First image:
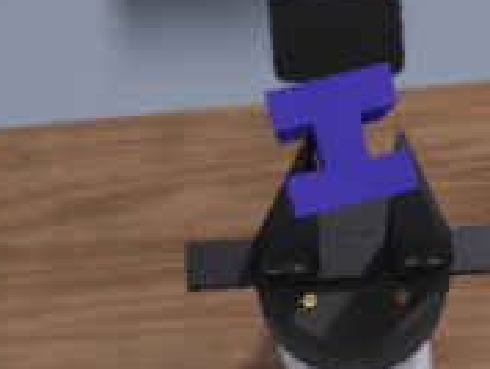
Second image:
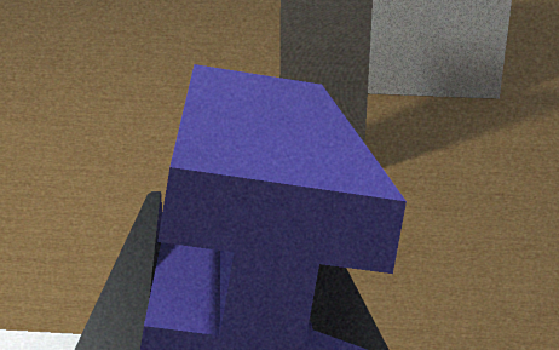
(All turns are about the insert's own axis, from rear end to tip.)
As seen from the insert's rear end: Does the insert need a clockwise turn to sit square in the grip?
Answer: No
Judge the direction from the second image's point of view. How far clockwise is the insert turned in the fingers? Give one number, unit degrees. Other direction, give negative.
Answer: 10
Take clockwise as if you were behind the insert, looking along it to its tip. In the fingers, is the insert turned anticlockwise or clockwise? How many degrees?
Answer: 10° clockwise
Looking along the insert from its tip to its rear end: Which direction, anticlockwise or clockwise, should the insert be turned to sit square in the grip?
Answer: Clockwise
